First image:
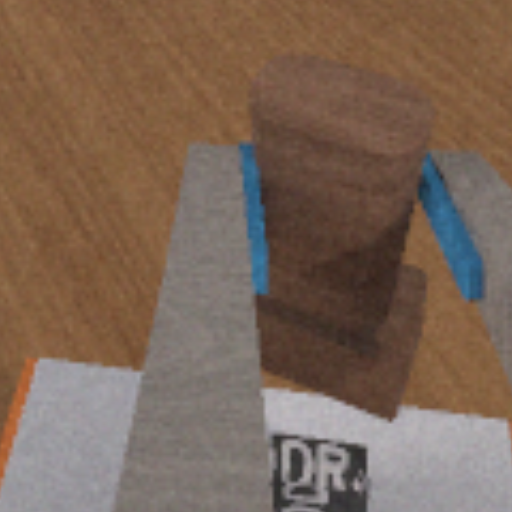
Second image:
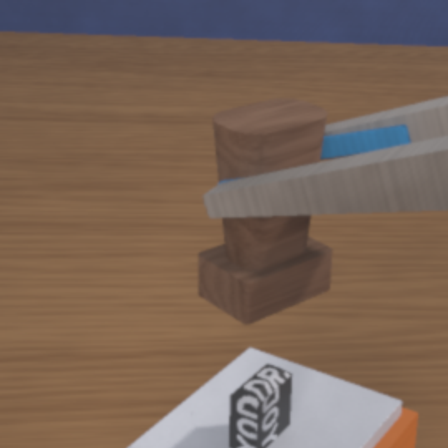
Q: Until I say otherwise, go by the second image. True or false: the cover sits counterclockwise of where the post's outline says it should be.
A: False.
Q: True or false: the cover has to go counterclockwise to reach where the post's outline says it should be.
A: True.
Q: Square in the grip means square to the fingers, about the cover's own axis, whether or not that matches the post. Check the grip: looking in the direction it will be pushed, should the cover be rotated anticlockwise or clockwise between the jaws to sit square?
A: It should be rotated anticlockwise between the jaws.
